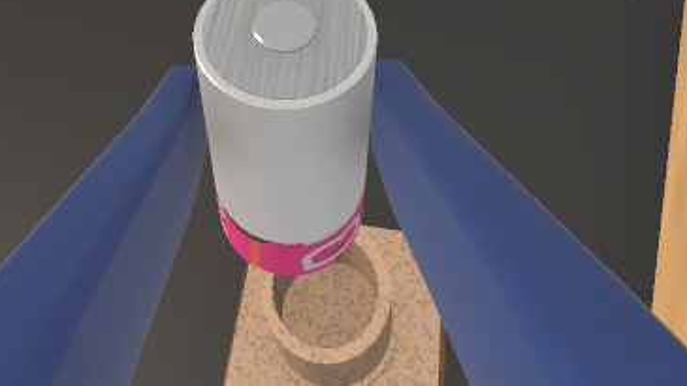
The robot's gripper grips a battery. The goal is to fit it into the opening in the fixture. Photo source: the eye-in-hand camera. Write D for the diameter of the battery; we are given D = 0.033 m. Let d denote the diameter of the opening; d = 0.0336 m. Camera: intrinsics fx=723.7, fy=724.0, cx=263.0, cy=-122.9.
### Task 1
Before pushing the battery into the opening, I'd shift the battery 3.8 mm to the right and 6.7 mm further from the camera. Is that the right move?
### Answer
Not yet. Tilt the battery's tail end 6 deg to the left and 4 deg nearer to the camera, pivoting on its tip. Then make that move, and push it straight in.
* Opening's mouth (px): [325, 287]
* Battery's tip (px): [290, 201]
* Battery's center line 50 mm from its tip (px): [286, 66]
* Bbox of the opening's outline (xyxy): [272, 231, 378, 348]
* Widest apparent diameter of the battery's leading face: 143 px
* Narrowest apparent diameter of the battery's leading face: 138 px
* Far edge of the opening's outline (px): [312, 233]
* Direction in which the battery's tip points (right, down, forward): [0.04, 0.79, 0.62]
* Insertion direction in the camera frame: [0.13, 0.72, 0.68]
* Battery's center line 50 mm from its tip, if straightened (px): [262, 88]
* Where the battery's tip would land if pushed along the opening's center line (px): [318, 313]
